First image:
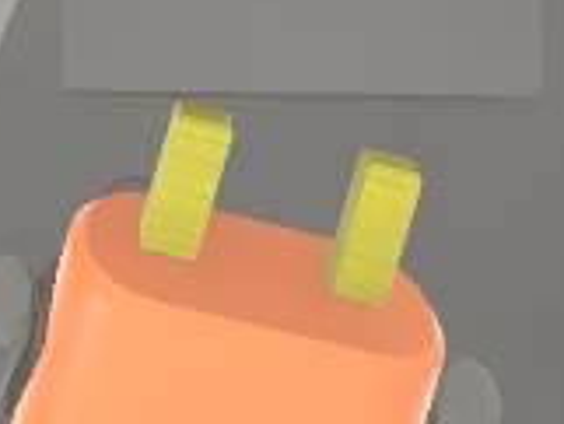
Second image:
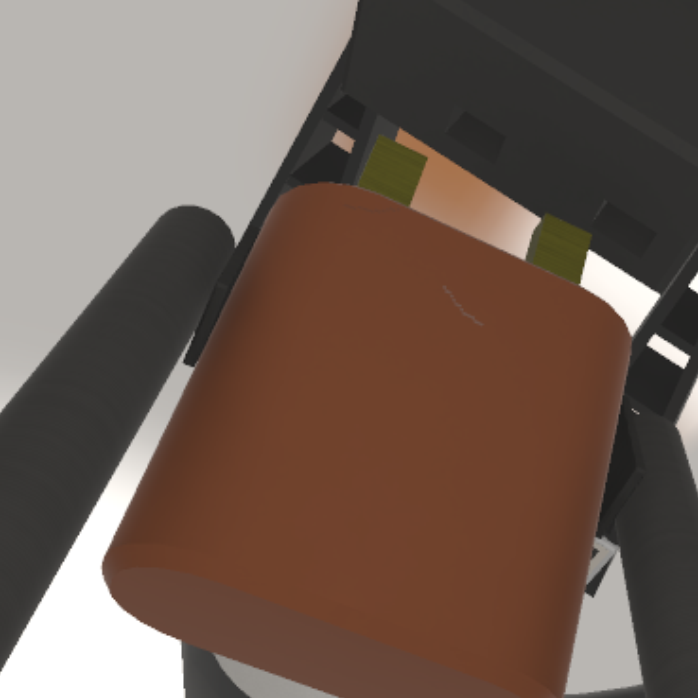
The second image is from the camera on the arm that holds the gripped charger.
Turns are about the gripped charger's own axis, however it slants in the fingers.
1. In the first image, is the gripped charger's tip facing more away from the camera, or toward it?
Toward
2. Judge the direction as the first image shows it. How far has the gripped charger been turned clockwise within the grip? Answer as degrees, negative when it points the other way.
1
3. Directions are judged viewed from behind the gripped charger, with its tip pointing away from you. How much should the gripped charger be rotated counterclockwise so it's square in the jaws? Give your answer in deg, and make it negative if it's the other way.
-1
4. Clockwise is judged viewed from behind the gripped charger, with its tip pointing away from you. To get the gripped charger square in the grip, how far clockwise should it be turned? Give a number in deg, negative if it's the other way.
1
